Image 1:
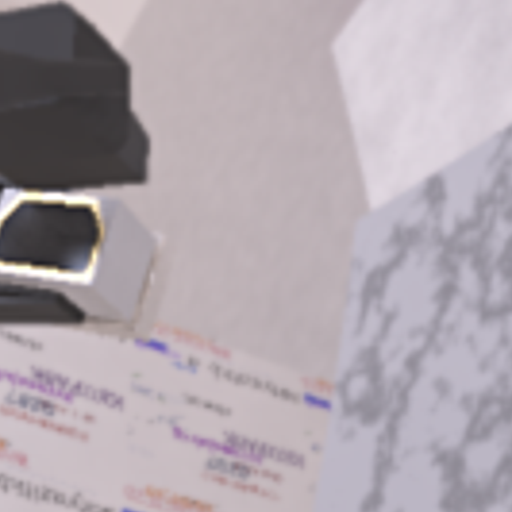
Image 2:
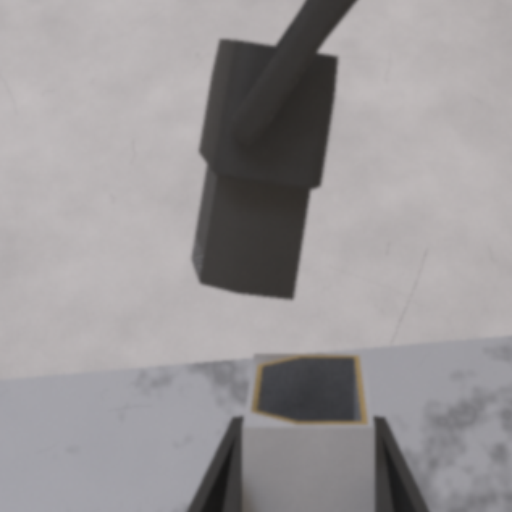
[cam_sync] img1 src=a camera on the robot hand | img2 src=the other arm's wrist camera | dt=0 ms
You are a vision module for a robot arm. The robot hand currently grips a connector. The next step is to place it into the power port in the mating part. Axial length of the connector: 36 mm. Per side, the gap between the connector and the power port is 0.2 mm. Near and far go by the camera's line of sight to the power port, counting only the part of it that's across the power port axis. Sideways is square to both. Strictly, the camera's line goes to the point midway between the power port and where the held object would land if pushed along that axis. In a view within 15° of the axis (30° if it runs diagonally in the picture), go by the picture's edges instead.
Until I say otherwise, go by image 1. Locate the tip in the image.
(89, 152)
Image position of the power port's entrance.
(45, 234)
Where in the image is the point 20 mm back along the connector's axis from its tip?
(35, 105)
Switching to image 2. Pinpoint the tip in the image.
(238, 276)
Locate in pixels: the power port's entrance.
(308, 387)
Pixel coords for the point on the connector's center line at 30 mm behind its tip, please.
(269, 81)
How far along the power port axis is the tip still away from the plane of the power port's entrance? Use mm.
12 mm
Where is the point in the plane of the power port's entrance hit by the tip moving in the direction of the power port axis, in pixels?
(237, 356)
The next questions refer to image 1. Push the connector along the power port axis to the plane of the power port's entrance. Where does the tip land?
(119, 185)
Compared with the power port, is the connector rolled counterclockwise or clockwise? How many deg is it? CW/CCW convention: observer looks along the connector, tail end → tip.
counterclockwise, 11°
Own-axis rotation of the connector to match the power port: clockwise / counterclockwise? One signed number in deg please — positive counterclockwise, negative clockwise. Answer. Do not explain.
-11
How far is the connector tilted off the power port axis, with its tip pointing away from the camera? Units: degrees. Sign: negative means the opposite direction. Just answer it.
9
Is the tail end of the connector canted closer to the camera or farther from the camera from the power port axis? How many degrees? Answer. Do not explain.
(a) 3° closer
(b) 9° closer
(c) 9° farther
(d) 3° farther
b
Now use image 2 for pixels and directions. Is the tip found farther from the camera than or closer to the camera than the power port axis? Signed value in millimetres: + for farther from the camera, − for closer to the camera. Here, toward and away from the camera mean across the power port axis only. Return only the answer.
12
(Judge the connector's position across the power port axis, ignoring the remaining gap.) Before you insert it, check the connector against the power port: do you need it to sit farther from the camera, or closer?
Closer
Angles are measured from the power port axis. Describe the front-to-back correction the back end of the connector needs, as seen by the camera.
Leaning toward the camera
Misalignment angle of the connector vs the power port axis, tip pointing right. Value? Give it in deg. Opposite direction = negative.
-9
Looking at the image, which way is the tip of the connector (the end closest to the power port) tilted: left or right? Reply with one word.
left
